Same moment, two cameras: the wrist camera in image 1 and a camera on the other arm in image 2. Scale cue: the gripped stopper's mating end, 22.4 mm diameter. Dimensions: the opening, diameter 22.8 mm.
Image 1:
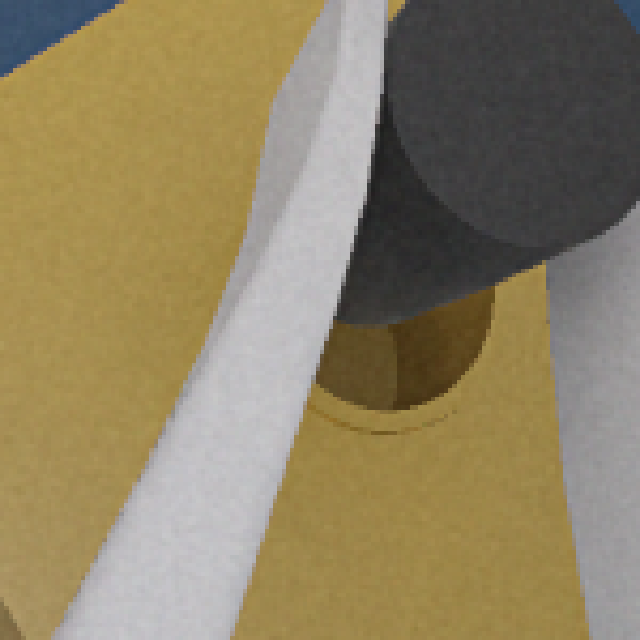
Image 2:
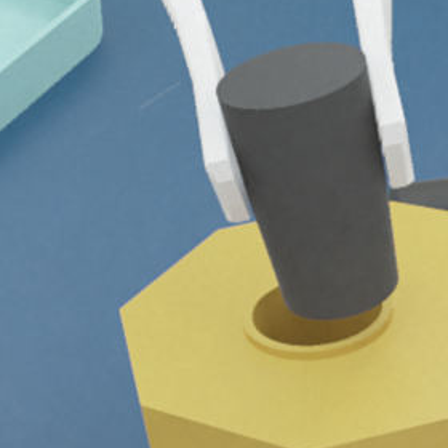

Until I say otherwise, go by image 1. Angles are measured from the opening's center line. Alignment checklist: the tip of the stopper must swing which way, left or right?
right
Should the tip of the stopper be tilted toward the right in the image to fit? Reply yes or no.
yes
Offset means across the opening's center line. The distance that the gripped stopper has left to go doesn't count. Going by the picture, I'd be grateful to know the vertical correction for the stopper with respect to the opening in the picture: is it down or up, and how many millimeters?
Down, 4.4 mm
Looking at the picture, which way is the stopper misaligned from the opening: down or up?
Up
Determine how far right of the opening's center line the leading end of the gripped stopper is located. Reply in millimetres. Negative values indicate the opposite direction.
-3.6
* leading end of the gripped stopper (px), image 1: (366, 218)
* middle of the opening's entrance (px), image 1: (385, 284)
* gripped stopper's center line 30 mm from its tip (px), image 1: (484, 124)
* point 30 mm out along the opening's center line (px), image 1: (472, 193)
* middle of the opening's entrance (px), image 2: (317, 309)
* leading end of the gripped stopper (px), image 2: (341, 286)
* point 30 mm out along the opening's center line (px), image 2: (296, 152)
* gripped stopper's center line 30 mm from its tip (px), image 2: (303, 126)
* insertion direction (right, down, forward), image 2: [0.11, 0.86, 0.50]
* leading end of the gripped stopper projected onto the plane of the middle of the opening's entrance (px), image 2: (344, 316)
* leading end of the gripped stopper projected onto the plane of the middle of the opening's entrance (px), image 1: (352, 235)
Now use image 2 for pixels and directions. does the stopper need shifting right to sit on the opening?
no
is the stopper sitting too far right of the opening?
yes
